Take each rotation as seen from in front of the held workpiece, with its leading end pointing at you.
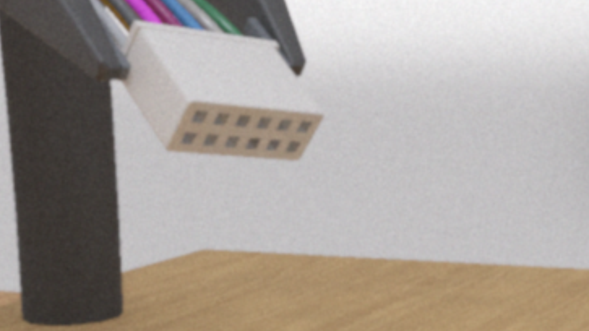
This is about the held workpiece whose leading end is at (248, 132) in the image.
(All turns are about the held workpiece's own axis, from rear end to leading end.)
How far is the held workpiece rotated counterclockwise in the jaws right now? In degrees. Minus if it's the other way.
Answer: -8
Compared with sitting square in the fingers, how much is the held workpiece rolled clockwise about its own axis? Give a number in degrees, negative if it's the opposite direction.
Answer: 8
